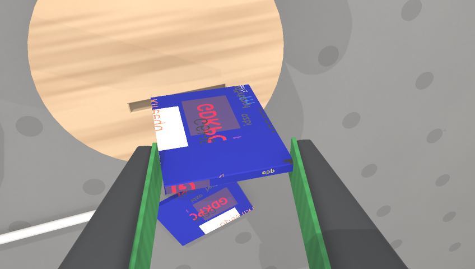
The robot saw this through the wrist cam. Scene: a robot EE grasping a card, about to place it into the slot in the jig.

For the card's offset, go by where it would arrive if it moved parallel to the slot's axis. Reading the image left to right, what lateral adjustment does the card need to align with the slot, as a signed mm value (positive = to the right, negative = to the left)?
-5.6 mm
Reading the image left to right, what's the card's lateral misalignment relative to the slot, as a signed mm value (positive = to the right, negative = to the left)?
+5.6 mm
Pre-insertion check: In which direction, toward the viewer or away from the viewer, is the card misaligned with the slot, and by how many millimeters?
Toward the viewer, 1.7 mm
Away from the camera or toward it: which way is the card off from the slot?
toward
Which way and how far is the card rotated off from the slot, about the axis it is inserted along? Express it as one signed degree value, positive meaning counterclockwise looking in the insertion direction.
-4°
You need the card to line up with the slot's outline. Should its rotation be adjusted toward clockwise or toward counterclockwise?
It should be adjusted toward counterclockwise.
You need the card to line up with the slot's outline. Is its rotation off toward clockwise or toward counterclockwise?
It's off toward clockwise.
